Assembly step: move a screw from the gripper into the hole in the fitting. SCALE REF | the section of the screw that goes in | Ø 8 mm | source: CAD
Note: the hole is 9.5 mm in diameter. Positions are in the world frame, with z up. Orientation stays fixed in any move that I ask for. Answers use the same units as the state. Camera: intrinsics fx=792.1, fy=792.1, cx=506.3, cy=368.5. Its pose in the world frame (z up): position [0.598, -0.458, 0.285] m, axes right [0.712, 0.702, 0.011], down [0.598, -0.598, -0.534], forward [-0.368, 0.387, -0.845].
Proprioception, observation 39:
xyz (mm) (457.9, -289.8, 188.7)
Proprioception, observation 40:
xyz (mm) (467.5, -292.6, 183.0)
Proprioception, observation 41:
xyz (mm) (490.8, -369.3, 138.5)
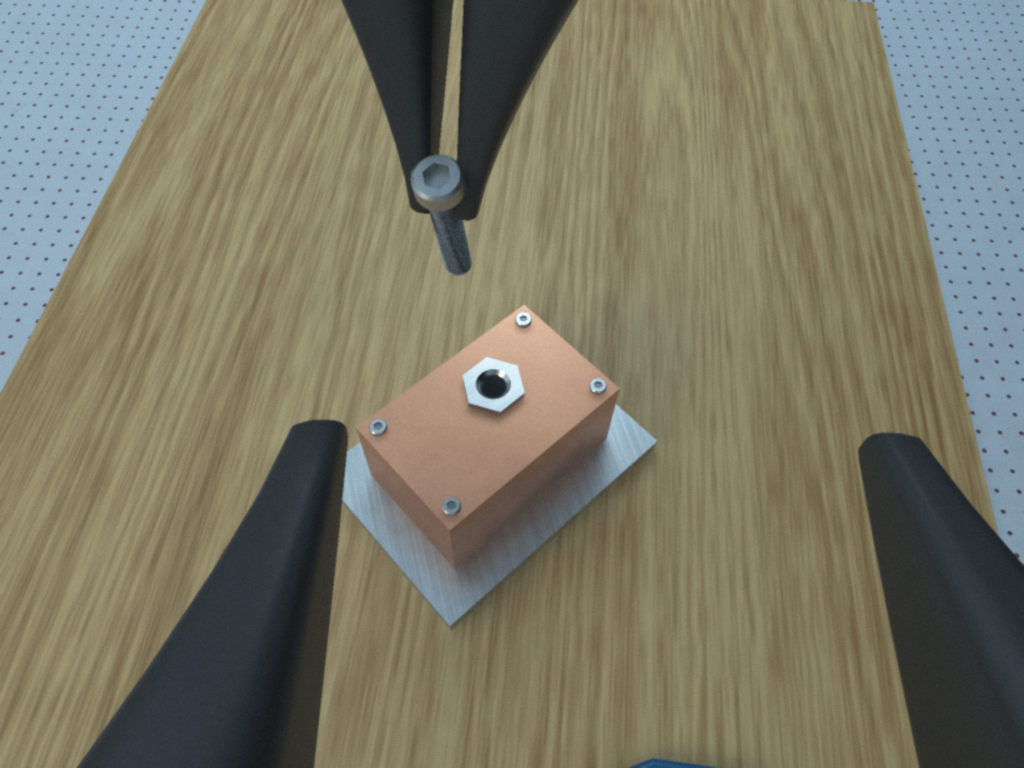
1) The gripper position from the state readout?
(490.8, -369.3, 138.5)
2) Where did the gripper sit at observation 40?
(467.5, -292.6, 183.0)
